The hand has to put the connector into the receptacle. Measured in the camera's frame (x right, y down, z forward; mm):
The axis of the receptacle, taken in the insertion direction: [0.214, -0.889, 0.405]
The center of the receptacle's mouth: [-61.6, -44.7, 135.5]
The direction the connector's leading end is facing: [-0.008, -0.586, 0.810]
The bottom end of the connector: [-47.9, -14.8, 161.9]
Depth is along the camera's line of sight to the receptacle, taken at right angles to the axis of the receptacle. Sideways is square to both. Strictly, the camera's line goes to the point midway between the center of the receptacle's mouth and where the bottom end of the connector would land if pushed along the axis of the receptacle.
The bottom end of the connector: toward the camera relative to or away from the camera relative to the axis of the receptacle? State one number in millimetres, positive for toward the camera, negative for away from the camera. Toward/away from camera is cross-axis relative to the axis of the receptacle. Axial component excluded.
-22.8

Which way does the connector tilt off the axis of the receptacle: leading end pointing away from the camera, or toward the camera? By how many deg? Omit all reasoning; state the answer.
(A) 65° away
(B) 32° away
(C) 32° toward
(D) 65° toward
B

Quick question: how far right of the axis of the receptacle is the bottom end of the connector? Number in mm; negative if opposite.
33.0
